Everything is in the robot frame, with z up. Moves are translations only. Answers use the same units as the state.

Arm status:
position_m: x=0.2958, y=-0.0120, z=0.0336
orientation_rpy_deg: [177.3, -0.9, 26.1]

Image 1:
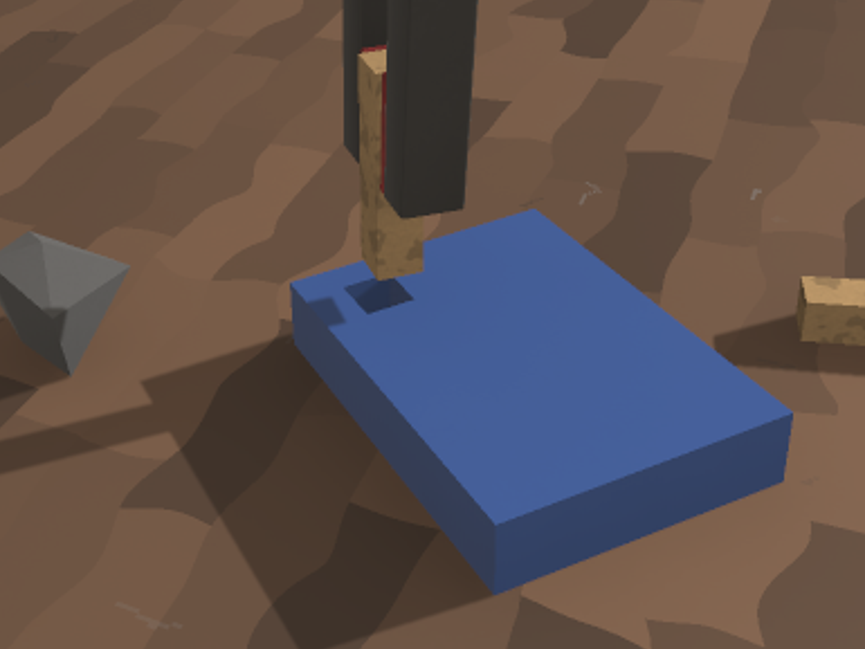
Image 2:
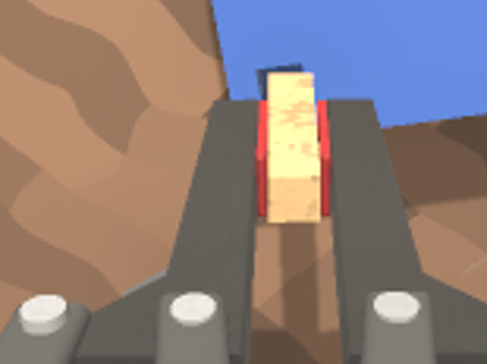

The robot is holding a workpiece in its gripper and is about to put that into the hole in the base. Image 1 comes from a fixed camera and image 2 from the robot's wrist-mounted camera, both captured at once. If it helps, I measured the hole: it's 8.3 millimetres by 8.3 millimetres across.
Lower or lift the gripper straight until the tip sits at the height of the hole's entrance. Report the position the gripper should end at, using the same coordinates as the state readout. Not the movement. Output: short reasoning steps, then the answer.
Now at x=0.2958, y=-0.0120, z=0.0336
Move by x=0.0000, y=0.0000, z=-0.0060
x: 0.2958 + 0.0000 = 0.2958
y: -0.0120 + 0.0000 = -0.0120
z: 0.0336 - 0.0060 = 0.0276
Final answer: x=0.2958, y=-0.0120, z=0.0276
